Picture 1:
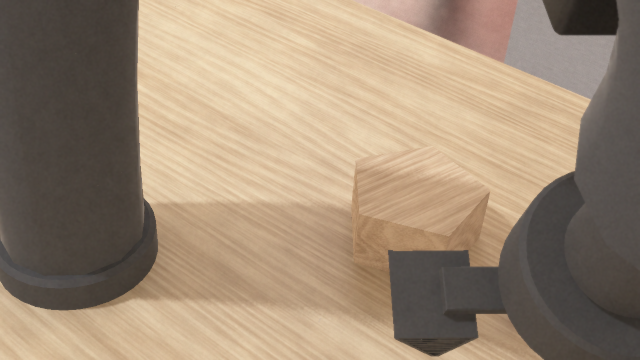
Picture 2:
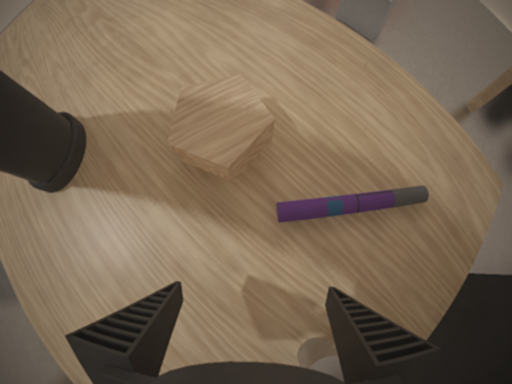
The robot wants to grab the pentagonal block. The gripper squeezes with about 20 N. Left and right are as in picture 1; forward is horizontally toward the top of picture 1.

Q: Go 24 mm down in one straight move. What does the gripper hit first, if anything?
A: Nothing
